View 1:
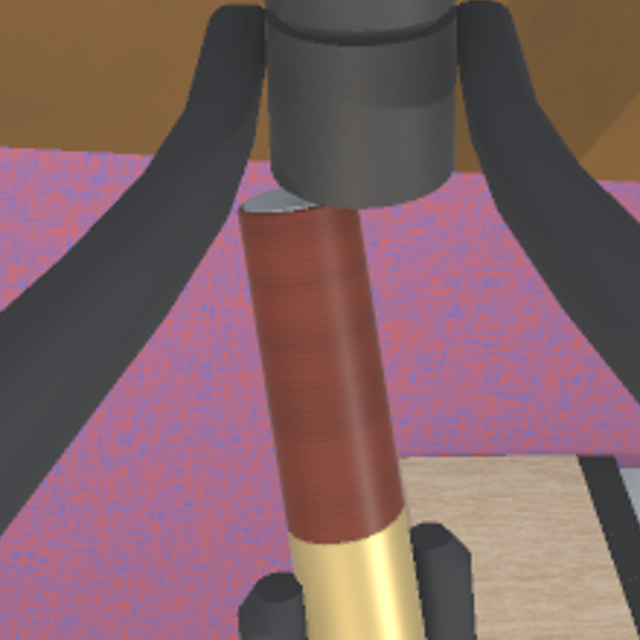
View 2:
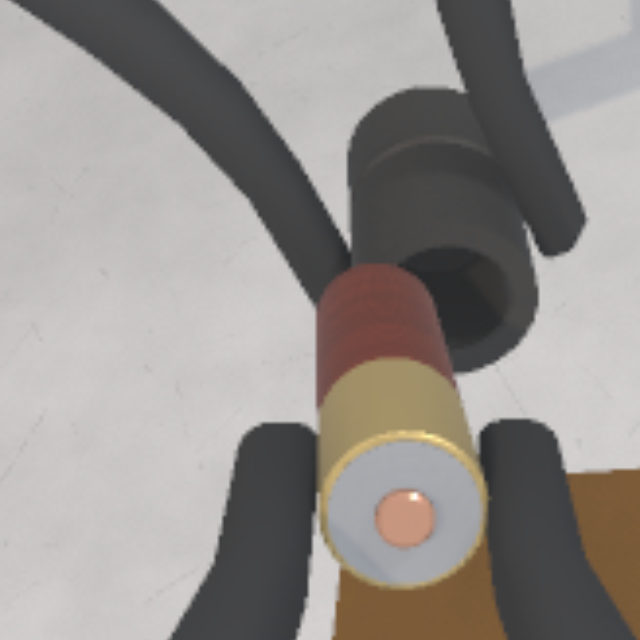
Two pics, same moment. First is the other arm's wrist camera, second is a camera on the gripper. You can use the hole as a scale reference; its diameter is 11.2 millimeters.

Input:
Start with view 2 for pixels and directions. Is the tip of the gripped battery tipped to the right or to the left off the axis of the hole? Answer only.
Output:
Left
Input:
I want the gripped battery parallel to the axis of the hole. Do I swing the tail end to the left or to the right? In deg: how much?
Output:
Left, 2 degrees
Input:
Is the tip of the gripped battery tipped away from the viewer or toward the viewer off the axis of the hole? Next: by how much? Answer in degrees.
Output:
Away, 19 degrees
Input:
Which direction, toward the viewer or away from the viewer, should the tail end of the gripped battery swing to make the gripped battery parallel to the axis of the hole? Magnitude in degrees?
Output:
Away, 19 degrees
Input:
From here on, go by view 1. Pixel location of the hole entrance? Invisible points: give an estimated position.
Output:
(362, 161)
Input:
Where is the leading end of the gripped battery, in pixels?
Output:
(296, 195)
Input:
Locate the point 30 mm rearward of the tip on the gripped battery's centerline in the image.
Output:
(348, 530)
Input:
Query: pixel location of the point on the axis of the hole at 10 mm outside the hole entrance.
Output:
(364, 258)
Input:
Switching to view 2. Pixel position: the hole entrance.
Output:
(446, 302)
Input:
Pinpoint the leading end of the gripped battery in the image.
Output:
(376, 320)
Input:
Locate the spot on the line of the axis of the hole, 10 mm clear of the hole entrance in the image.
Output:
(454, 369)
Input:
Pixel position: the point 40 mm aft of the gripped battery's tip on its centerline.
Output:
(401, 489)
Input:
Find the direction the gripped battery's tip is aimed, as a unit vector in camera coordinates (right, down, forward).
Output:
[-0.07, -0.30, 0.95]
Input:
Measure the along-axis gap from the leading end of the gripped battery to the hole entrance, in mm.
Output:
2 mm
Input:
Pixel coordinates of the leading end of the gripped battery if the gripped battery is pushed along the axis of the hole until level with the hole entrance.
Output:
(375, 307)
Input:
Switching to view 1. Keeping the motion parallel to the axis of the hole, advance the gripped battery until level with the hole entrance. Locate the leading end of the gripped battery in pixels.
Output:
(295, 174)
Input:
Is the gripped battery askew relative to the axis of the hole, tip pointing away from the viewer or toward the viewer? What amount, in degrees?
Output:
Away, 18 degrees
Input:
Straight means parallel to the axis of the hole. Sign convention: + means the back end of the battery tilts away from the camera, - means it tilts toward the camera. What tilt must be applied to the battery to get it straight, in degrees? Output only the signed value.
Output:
+18
